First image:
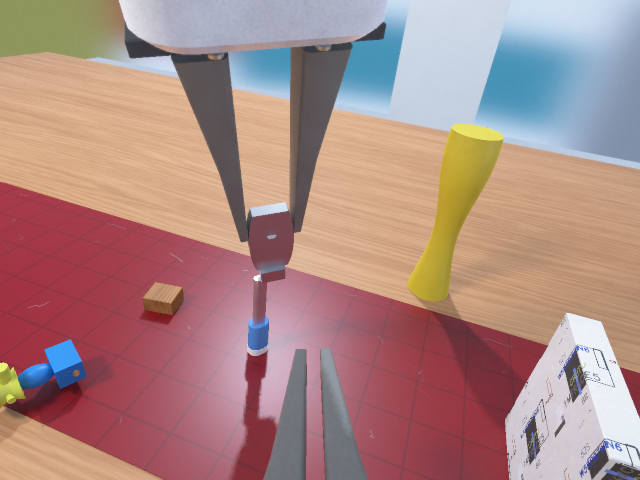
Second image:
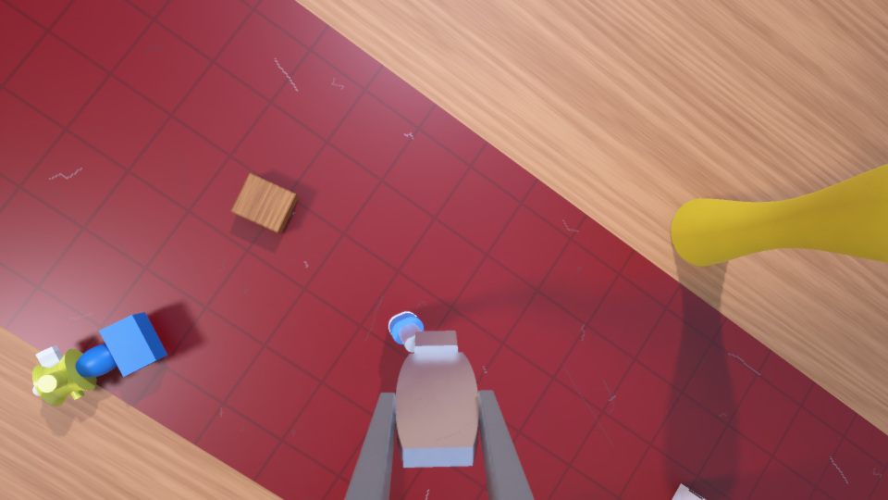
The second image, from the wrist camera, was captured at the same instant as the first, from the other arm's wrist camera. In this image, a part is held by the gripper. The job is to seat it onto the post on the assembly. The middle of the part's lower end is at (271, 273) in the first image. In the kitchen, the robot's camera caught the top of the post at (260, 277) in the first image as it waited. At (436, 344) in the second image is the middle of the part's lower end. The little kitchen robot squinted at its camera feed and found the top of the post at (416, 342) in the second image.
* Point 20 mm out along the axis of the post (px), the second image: (422, 351)
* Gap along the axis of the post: 3.0 mm

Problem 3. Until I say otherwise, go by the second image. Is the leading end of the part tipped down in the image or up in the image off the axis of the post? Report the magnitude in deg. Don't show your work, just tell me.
Up, 20°

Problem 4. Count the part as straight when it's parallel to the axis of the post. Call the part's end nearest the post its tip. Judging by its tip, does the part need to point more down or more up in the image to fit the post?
down

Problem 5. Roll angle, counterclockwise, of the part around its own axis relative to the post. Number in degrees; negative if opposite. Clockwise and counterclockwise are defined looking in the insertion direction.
-20

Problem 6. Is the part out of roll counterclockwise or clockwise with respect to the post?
Clockwise
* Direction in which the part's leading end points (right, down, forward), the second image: [-0.03, -0.31, 0.95]

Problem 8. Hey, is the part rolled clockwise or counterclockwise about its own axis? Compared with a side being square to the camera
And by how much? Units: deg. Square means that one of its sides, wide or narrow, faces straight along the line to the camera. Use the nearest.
0°
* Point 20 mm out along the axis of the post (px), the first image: (261, 251)

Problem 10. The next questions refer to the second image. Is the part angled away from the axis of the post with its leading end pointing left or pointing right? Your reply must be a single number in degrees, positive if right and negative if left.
7

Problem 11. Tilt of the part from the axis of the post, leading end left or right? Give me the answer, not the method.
Right
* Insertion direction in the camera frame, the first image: [-0.11, 0.84, 0.53]
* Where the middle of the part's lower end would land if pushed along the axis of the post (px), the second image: (434, 343)
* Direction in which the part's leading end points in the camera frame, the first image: [-0.07, 0.59, 0.80]
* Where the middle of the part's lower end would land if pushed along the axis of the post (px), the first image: (271, 277)

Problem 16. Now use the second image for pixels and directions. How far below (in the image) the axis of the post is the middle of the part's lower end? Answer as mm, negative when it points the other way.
0.5
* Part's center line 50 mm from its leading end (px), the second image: (437, 428)
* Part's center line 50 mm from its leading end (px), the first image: (269, 224)

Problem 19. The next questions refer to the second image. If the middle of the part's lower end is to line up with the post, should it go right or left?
Left

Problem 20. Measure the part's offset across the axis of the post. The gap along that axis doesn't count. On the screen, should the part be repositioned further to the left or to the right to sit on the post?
It should be repositioned further to the left.
